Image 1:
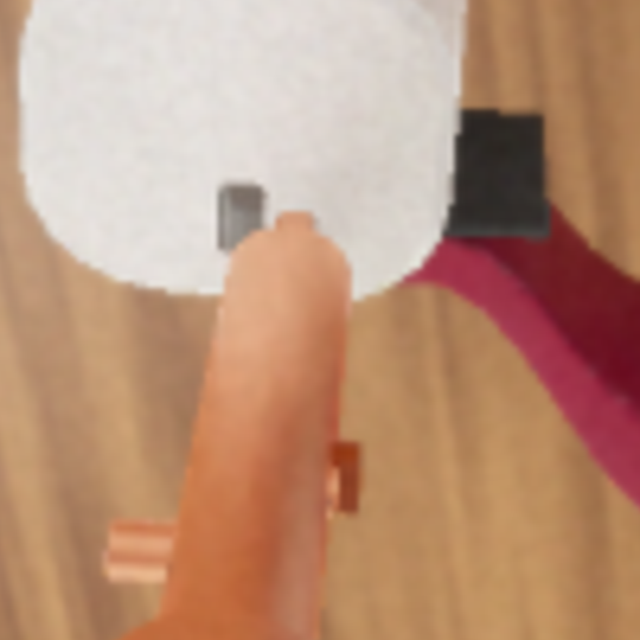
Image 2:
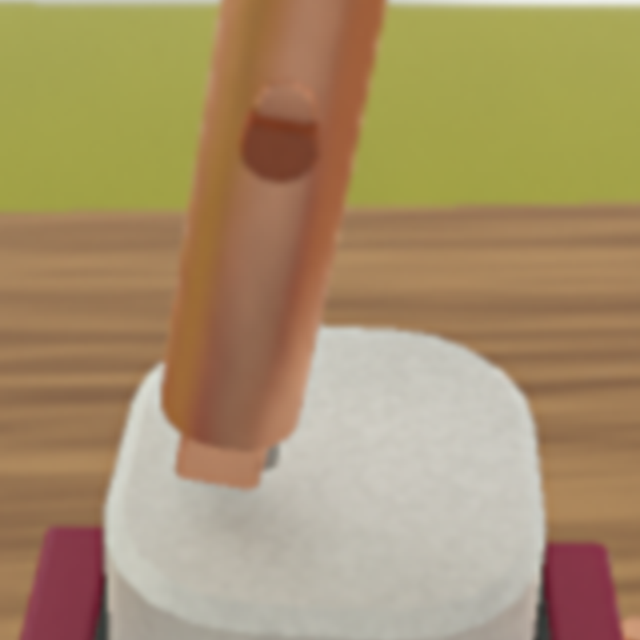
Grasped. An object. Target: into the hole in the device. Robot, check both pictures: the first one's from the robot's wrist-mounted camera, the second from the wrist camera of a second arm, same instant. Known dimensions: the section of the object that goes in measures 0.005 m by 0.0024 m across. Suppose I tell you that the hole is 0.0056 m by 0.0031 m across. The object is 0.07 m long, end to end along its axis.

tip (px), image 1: (295, 245)
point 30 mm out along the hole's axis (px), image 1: (171, 564)
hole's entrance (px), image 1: (241, 219)

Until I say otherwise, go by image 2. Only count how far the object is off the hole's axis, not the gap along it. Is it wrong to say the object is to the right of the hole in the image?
Yes
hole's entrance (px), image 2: (231, 451)

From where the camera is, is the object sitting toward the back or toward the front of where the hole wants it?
front
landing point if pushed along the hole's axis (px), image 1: (297, 230)
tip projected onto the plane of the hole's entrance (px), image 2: (218, 492)
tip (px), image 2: (218, 470)
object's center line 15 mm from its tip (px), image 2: (257, 255)

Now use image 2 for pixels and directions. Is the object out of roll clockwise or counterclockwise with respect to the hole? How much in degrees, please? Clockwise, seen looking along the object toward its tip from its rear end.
1° counterclockwise
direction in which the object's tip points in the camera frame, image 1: [0.11, -0.35, 0.93]
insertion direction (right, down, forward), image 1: [0.14, -0.49, 0.86]
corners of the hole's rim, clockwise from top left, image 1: (217, 179), (267, 184), (264, 258), (215, 254)
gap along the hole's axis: 1.5 mm

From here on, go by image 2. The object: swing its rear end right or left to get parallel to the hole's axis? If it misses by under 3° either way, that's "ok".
left
